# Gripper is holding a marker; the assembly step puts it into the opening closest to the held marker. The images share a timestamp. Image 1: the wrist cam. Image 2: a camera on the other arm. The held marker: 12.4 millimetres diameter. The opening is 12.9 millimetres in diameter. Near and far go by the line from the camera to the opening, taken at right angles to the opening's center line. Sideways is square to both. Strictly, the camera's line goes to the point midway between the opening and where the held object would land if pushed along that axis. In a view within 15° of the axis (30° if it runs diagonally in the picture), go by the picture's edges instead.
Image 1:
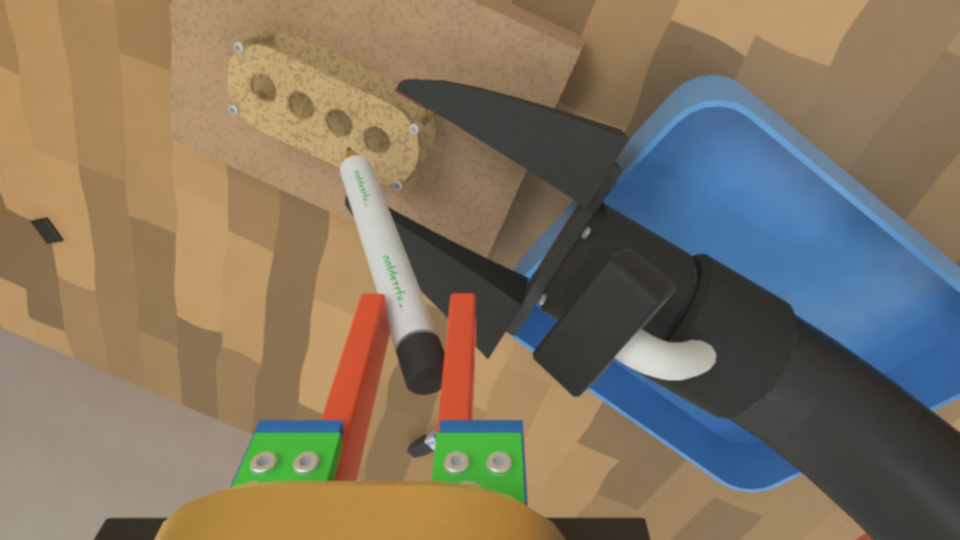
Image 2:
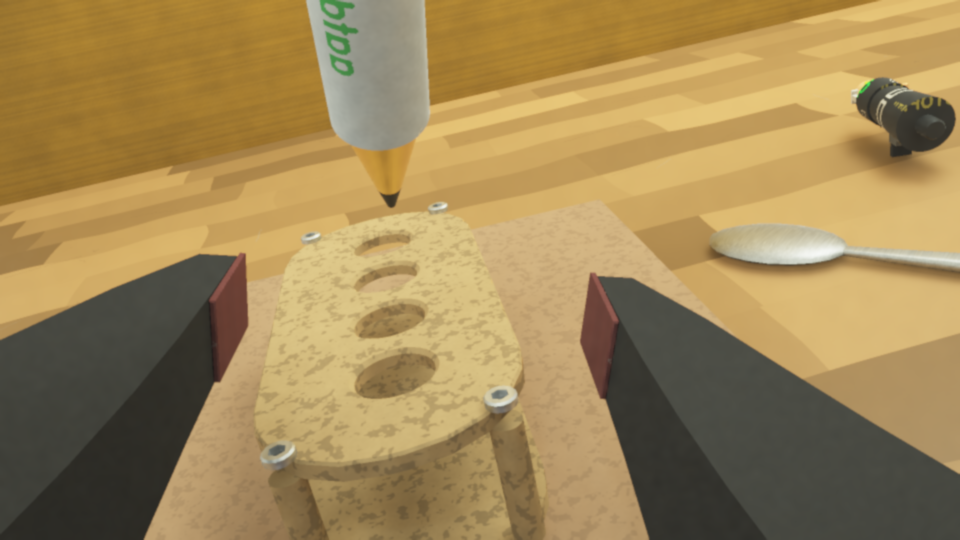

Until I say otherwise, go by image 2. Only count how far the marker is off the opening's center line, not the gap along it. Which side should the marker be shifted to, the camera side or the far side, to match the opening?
The camera side, 2.6 mm.
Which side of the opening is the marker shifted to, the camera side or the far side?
The far side, 2.6 mm.
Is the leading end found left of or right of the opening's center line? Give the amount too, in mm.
right, 6.0 mm
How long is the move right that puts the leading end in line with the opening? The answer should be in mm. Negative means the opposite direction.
-6.0
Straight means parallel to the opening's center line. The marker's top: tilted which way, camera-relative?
Toward the camera.
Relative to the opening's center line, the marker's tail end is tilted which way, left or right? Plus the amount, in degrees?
right, 4°
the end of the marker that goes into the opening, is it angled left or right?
left
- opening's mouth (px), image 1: (376, 141)
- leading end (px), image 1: (348, 148)
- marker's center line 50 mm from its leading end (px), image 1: (371, 212)
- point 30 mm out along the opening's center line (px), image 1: (347, 167)
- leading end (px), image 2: (391, 204)
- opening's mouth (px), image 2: (393, 371)
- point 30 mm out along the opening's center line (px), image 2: (343, 189)
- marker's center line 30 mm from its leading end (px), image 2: (370, 38)
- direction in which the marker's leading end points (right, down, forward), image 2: [-0.02, 0.55, 0.83]
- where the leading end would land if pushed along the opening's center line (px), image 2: (429, 353)
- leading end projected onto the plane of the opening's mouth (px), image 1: (373, 127)
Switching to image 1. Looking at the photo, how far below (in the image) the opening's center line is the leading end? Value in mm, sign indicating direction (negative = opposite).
-5.4
